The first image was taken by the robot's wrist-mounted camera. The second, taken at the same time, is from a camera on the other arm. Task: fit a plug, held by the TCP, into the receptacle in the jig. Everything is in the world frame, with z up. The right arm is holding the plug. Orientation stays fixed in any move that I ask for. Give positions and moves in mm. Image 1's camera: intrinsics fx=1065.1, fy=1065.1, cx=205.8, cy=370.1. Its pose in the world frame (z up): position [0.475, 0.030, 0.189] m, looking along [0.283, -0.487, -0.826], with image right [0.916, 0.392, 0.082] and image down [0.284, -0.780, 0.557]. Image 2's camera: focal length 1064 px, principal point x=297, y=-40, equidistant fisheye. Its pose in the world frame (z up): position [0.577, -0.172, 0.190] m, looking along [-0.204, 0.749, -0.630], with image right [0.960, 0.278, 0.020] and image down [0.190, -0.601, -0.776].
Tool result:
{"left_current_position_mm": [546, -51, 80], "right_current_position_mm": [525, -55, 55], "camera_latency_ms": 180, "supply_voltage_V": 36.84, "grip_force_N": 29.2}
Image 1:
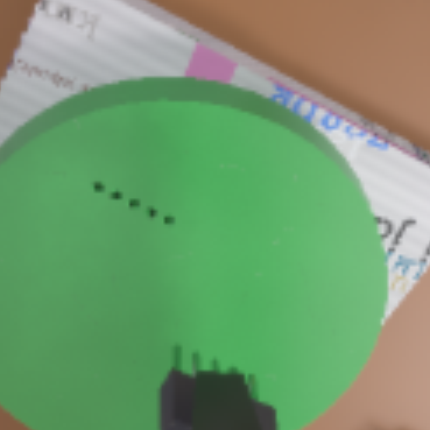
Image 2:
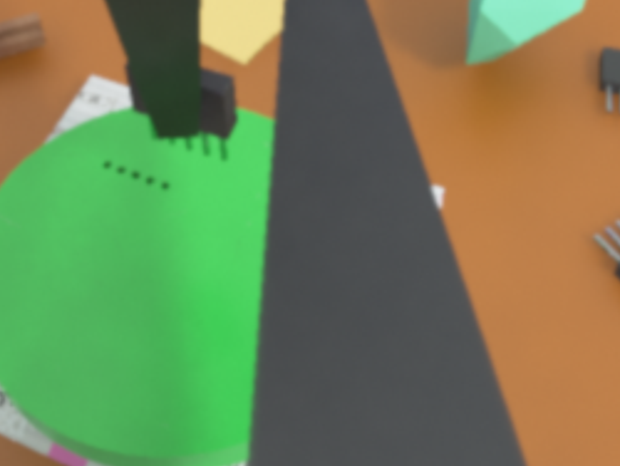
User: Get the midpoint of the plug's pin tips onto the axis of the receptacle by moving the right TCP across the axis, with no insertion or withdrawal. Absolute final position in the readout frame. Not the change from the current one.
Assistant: [507, -47, 56]
